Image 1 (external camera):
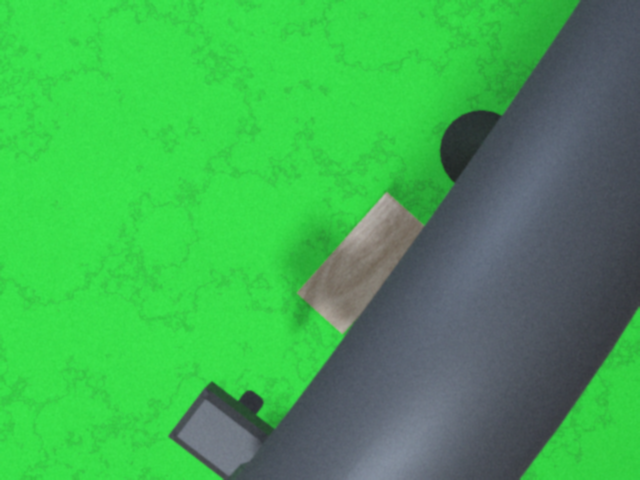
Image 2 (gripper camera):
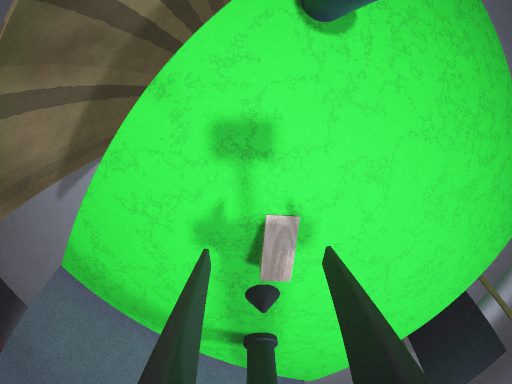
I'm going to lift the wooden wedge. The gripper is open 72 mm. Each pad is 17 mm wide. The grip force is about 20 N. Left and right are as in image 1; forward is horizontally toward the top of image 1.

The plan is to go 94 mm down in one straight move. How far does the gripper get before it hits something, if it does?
All the way
